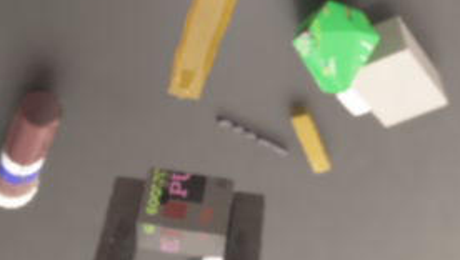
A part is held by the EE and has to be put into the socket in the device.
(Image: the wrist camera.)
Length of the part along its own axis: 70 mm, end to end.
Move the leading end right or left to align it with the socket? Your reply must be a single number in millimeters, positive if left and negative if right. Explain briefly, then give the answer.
Leading end at (182, 89), socket at (164, 195)
Gap along the axis ≈ 64.3 mm
Pushed straight in, it lands at (176, 211)
Its miss has a component of 12.9 px right
Scale that way ≈ 3.62 px/mm
Offset = 12.9 / 3.62 = 3.6 mm
Answer: 3.6
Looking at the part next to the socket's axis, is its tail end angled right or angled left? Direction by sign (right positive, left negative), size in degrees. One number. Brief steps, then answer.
Leading end at (182, 89)
30 mm back along its center line: (210, 10)
If it were straight, that would be at (186, 4)
The difference has a component of 23.8 px right
At about 5.41 px/mm, that's 23.8 / 5.41 = 4.4 mm
Its tail end leans asin(4.4 / 30) = 8° that way, so its leading end points left
Answer: 8
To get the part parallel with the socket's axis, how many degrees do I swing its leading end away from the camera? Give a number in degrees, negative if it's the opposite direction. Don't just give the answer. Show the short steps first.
If it were straight, the part would be seen about 31° from end-on
It's seen about 30° from end-on
Its tail end leans 31 - 30 = 1° closer to the camera, so its leading end points farther from the camera
Answer: -1
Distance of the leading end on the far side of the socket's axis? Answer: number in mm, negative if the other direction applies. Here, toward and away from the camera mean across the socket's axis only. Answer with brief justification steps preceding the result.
Leading end at (182, 89), socket at (164, 195)
Gap along the axis ≈ 64.3 mm
Pushed straight in, it lands at (176, 211)
Its miss has a component of 16.5 px closer to the camera
Scale that way ≈ 3.57 px/mm
Offset = 16.5 / 3.57 = 4.6 mm
Answer: -4.6
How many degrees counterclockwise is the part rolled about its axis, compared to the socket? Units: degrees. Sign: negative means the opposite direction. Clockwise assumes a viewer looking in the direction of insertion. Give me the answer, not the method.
2
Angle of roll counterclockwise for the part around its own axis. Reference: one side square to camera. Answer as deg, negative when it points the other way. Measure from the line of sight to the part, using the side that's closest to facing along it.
8
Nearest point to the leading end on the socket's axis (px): (166, 70)
